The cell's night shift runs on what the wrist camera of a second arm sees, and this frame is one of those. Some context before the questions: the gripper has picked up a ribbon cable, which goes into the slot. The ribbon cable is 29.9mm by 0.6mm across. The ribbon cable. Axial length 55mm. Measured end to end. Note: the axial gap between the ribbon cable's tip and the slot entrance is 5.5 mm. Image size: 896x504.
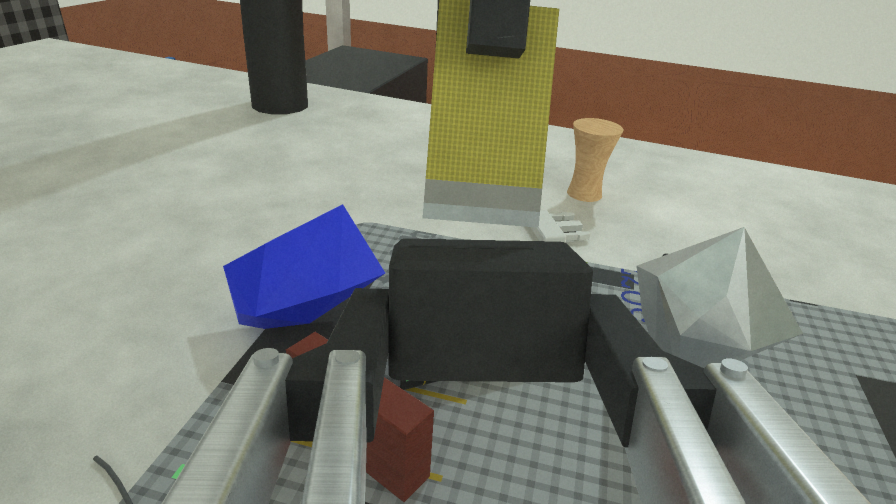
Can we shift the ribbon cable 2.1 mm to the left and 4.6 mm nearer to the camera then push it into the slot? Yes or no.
No. Tilt the ribbon cable's rear end 3° to the left and 9° nearer to the camera, pivoting on its leading end. Then make that move, and guide it straight in.
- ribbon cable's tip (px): (480, 222)
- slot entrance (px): (471, 247)
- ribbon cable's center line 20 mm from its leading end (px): (487, 144)
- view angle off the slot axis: 77°
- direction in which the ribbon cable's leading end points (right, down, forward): [-0.08, 0.99, 0.09]
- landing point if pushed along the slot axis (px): (479, 243)
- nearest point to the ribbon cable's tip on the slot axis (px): (472, 226)
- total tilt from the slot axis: 9°
